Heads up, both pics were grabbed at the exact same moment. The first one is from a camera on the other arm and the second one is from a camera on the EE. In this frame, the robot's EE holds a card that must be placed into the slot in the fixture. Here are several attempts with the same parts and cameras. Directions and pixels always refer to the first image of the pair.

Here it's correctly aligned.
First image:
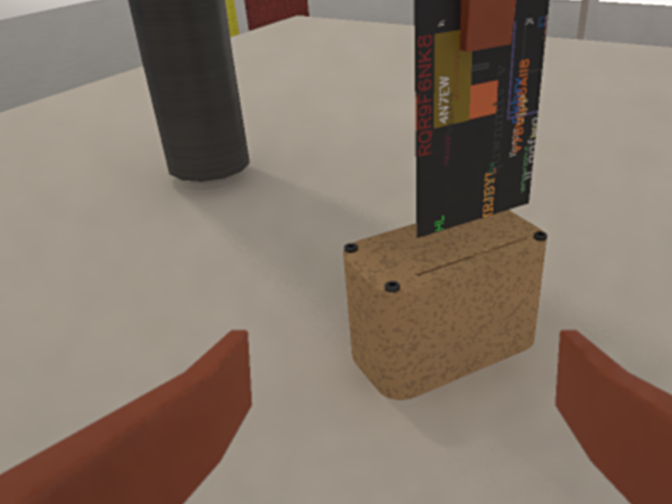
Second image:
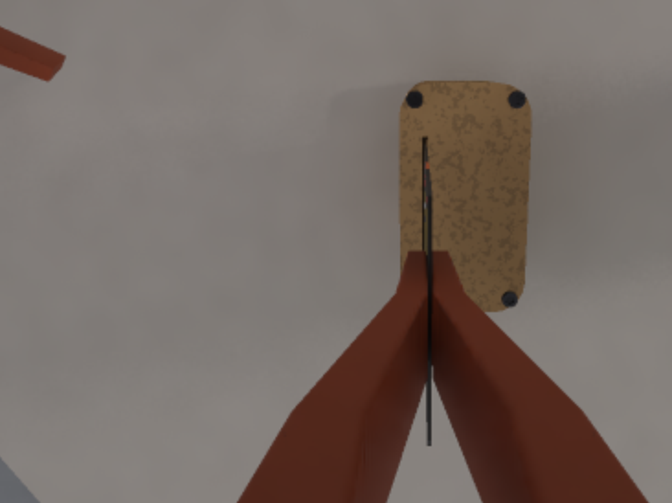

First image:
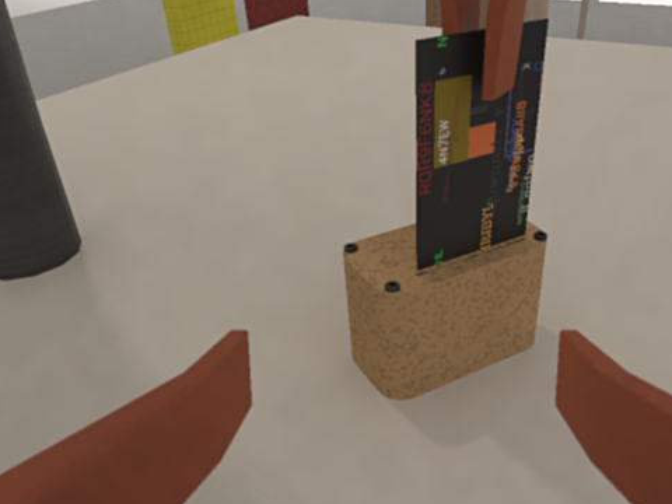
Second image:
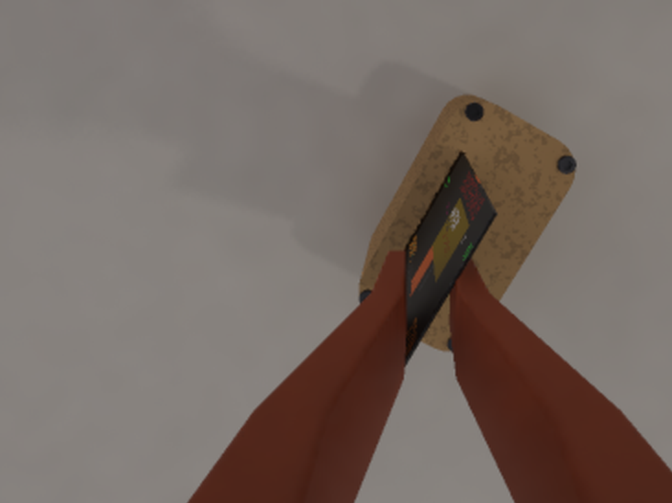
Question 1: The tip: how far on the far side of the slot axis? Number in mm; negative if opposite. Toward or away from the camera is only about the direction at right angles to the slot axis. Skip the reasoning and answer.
+0.3
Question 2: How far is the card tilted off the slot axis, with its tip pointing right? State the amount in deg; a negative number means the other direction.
0
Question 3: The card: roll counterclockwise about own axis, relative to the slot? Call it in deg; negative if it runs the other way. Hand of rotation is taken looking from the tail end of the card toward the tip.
0
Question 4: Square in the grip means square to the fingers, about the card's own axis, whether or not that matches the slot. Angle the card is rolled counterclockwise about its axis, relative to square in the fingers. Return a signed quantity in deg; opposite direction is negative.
-29
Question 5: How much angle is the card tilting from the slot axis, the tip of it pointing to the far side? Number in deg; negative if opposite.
0
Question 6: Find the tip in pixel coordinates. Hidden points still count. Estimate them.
[473, 252]

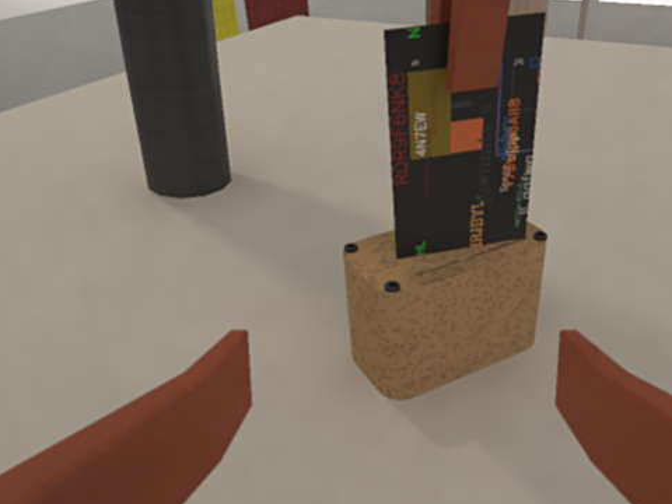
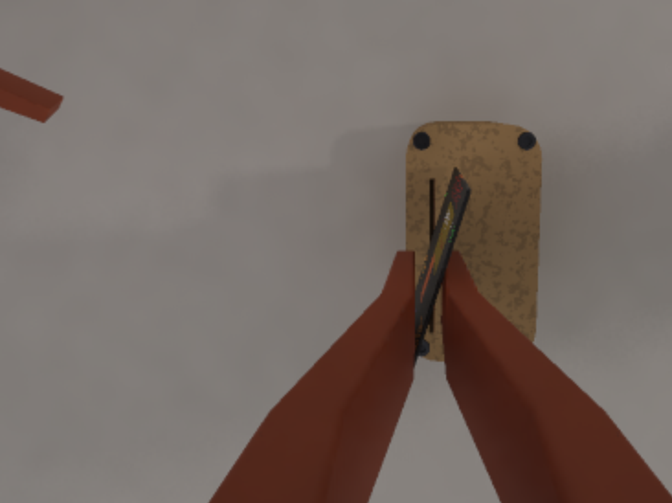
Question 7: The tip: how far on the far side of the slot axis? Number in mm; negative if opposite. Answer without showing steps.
-3.9
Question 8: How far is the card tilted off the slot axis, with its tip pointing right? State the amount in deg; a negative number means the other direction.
+1
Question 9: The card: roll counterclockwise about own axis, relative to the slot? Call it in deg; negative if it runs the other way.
-17
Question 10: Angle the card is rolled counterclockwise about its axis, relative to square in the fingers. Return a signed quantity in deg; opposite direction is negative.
-17
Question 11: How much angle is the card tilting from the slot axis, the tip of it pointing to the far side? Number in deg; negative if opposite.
+3
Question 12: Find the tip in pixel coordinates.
[461, 248]

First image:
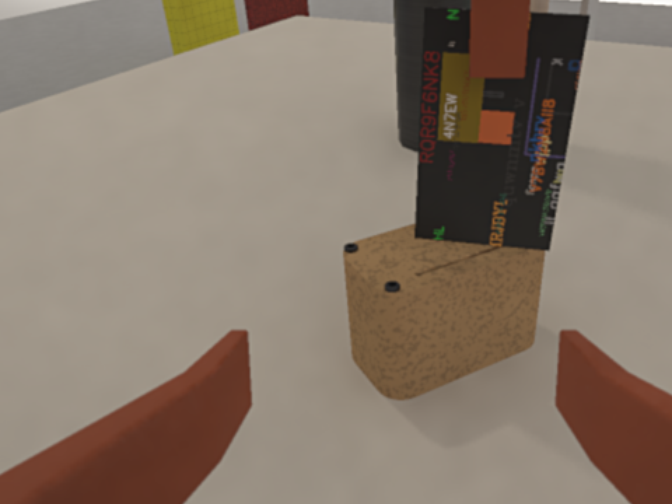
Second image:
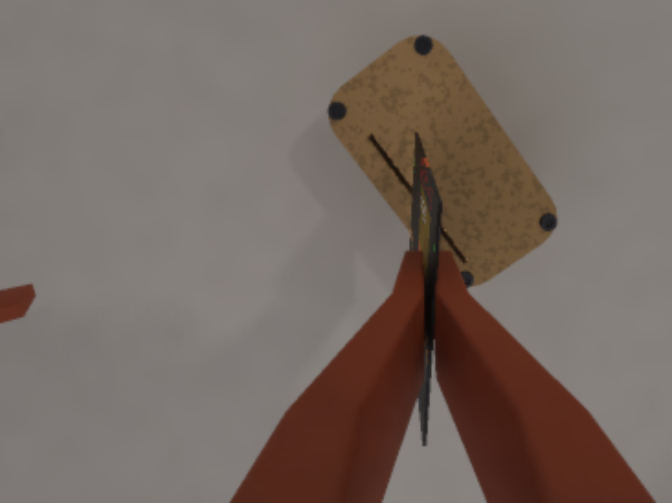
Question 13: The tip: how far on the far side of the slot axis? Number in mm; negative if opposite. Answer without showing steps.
-2.1
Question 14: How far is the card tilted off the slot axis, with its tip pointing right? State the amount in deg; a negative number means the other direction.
-3
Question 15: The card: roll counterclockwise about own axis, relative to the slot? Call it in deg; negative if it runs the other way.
-39
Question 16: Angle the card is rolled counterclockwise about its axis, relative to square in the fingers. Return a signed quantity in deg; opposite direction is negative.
-3
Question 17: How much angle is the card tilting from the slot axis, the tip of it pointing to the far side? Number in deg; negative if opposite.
-3
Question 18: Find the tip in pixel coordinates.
[481, 244]

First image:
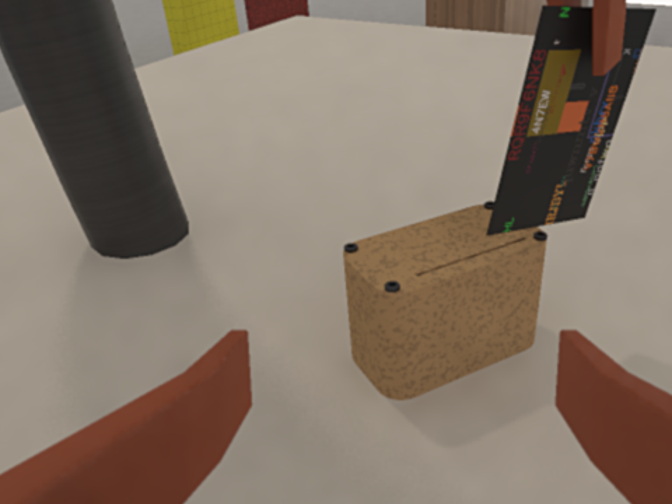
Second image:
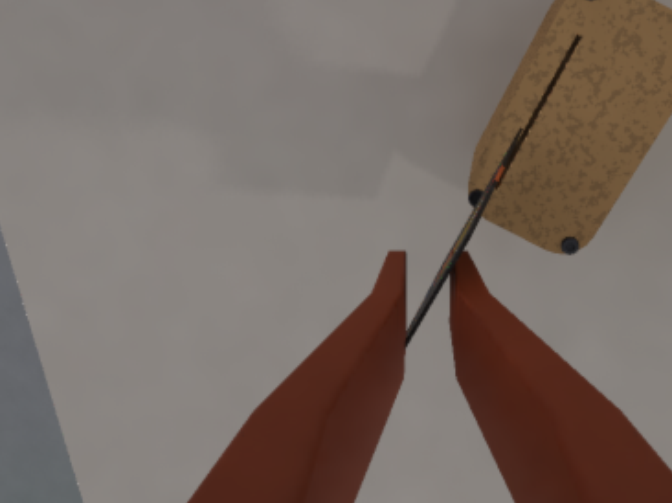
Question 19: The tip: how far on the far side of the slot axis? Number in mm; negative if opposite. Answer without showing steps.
+17.8
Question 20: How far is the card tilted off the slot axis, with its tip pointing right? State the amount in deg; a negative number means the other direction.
-9
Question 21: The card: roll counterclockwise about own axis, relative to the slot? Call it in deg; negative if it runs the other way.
-1
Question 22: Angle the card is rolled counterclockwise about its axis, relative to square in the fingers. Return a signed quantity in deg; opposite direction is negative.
-26
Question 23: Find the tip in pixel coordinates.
[537, 226]
